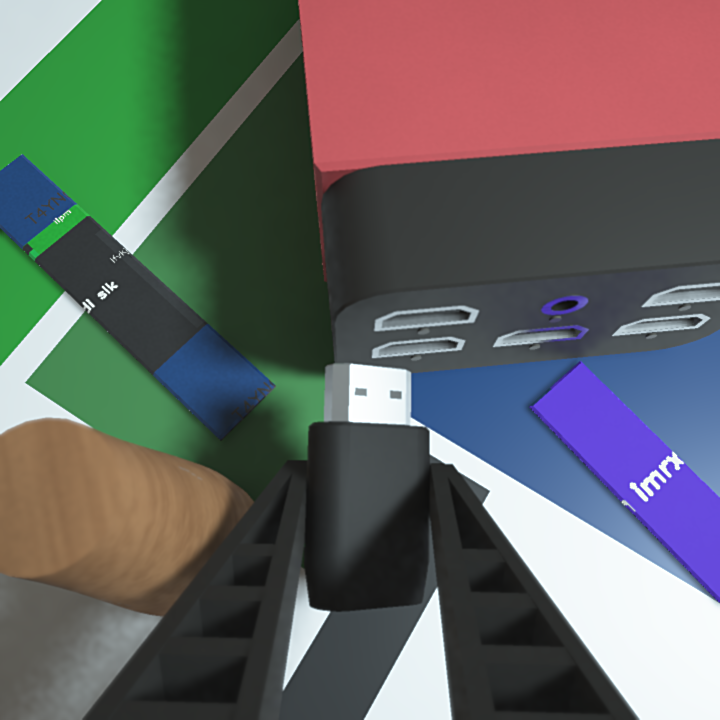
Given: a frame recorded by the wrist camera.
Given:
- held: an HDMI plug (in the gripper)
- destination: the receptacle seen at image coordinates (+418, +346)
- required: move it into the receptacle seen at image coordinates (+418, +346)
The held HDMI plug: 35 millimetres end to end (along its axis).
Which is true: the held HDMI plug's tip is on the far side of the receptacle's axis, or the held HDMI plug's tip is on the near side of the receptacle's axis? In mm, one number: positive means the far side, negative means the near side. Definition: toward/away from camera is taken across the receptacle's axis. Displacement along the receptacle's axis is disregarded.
-15

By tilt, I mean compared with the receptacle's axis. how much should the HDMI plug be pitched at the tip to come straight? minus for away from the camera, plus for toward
-10°

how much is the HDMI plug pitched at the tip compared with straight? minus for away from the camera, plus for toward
+10°

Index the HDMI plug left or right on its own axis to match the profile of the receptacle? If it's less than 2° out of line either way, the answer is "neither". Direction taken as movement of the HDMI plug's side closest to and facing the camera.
left

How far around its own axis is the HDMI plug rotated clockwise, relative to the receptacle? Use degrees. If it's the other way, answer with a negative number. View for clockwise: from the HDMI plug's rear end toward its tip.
+27

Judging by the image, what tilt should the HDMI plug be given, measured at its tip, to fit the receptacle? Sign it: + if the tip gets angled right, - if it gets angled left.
-8°

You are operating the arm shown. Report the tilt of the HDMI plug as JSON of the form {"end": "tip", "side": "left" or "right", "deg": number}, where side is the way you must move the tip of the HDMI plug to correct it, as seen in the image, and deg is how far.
{"end": "tip", "side": "left", "deg": 8}
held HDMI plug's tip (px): [371, 367]
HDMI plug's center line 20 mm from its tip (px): [369, 497]
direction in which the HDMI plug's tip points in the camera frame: [0.02, -0.99, 0.16]
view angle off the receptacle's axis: 70°
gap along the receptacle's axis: 8 mm
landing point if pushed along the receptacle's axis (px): [366, 320]
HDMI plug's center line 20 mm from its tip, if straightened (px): [386, 495]
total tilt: 12°
